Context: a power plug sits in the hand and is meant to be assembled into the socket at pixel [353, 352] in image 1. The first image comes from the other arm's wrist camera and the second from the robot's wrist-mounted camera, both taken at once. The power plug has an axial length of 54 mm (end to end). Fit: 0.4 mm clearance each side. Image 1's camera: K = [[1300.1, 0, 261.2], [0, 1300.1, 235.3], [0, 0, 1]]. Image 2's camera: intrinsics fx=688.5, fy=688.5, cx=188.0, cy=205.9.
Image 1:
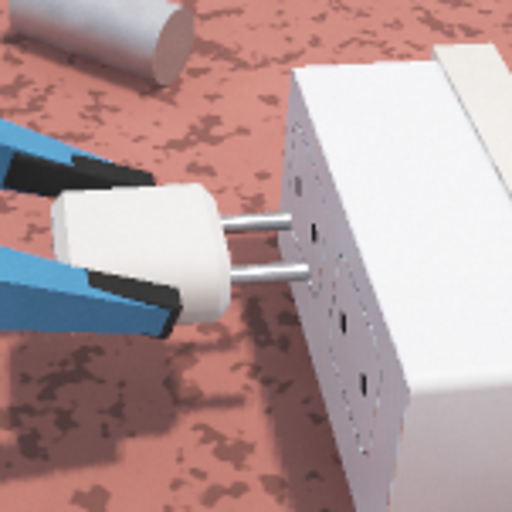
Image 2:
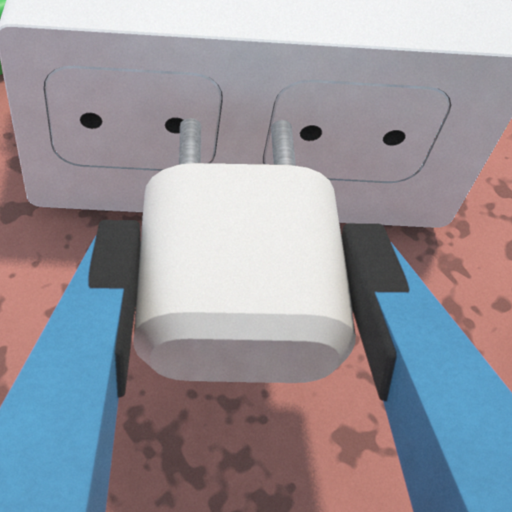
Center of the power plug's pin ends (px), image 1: x=299, y=244
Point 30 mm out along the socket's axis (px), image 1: x=214, y=364
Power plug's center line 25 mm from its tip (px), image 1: x=188, y=252
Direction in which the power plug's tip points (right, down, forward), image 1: [0.98, -0.07, 0.17]
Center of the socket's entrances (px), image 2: x=352, y=135
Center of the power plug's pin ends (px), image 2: x=235, y=125
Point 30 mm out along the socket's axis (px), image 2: x=372, y=242
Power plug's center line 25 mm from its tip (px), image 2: x=239, y=218
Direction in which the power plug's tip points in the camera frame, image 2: [0.02, -0.77, 0.63]
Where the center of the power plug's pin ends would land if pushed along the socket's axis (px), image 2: x=235, y=103
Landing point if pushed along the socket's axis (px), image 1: x=328, y=242
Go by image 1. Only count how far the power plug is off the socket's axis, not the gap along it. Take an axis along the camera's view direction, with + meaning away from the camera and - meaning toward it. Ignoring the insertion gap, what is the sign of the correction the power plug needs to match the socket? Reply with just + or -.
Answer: -
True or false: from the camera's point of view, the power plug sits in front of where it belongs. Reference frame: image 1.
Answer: False
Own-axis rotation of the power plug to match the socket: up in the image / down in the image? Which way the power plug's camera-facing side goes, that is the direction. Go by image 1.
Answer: Down
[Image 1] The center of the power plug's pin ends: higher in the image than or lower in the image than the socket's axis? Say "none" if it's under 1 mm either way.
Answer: Higher
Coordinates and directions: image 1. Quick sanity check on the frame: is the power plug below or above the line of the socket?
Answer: Above
